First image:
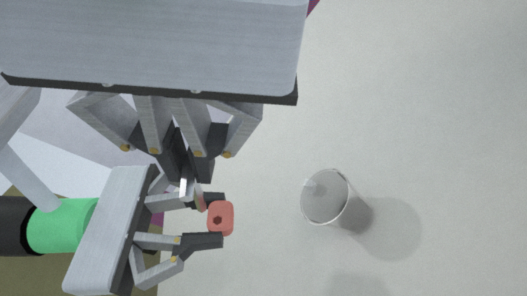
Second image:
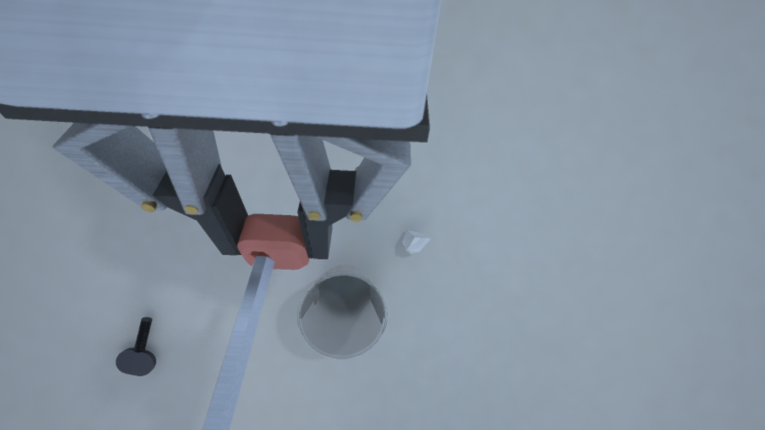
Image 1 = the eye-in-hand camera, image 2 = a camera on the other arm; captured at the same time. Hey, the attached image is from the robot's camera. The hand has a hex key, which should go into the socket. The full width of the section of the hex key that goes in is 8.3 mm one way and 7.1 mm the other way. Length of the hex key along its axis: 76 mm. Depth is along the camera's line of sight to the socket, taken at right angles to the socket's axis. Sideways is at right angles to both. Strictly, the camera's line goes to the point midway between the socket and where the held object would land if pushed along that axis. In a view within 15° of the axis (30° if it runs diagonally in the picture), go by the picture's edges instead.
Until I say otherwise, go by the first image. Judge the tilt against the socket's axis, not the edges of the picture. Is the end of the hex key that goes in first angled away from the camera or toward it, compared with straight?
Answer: away
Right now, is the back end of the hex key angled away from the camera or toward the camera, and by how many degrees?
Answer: Toward the camera, 3 degrees
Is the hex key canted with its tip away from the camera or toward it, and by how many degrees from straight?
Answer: Tip away from the camera, 3°
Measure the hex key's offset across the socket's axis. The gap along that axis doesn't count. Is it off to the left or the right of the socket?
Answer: left
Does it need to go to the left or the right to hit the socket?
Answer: right
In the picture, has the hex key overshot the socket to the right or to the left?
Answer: It has overshot to the left.
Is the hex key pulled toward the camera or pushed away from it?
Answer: pushed
